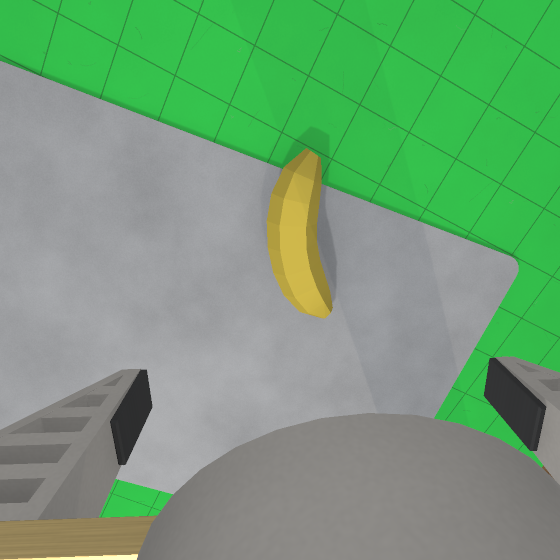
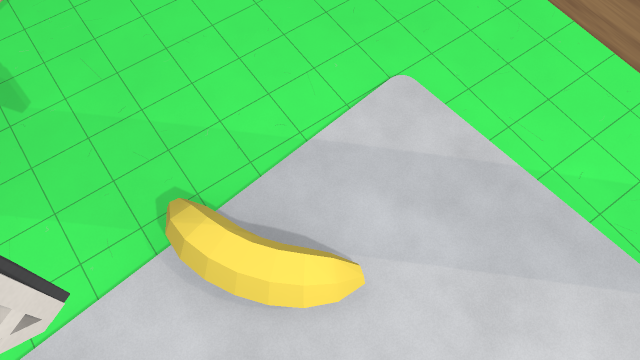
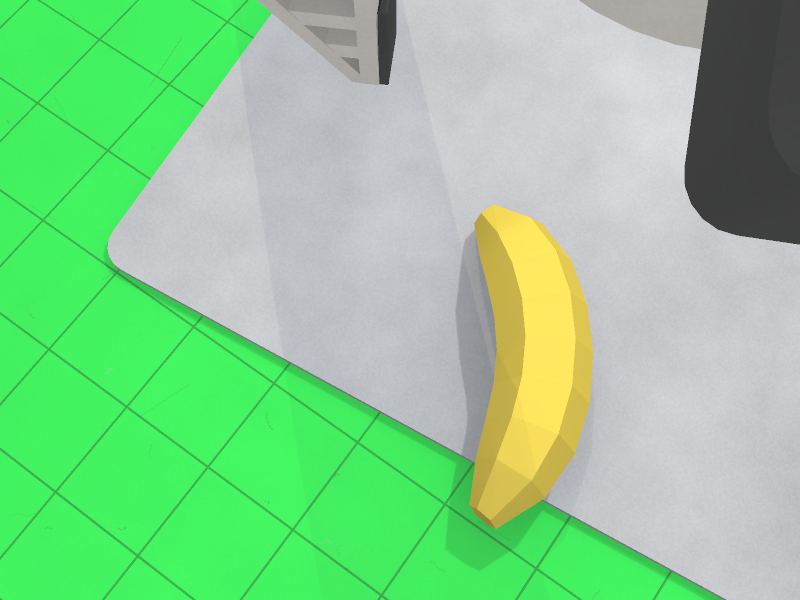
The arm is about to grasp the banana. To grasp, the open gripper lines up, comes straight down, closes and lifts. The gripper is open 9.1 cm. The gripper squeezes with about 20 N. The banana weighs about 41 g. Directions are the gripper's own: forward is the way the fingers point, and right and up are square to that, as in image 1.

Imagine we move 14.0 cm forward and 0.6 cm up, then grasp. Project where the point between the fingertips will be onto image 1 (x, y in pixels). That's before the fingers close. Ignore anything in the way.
[293, 242]

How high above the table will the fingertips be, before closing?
0.8 cm

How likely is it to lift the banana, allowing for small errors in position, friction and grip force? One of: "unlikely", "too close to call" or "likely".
likely
